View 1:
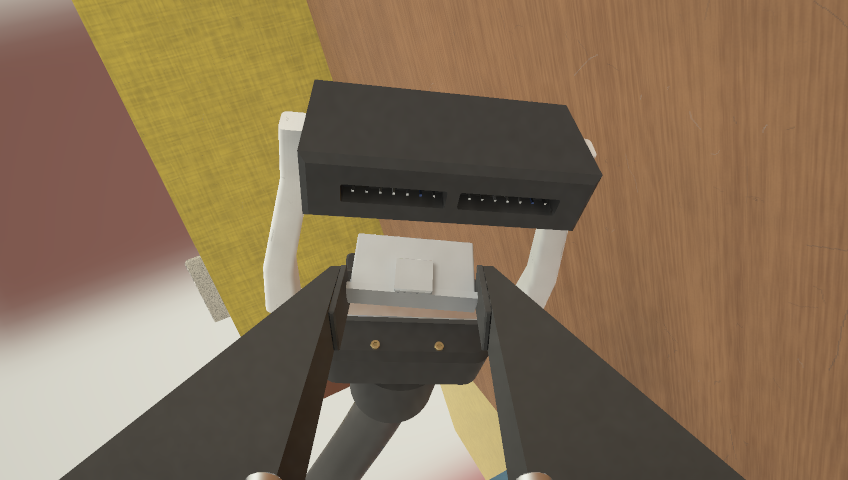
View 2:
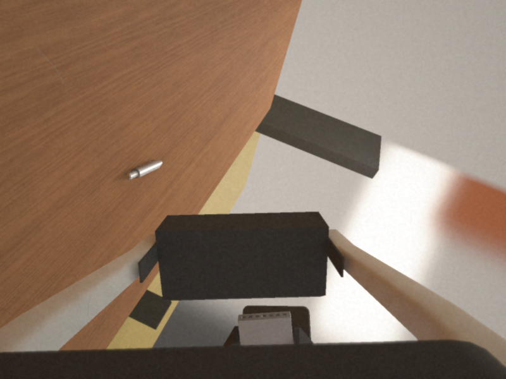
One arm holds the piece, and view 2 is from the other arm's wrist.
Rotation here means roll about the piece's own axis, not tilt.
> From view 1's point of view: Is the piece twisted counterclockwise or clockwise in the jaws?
Clockwise
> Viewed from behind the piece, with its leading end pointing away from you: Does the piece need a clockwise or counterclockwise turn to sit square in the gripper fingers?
Counterclockwise
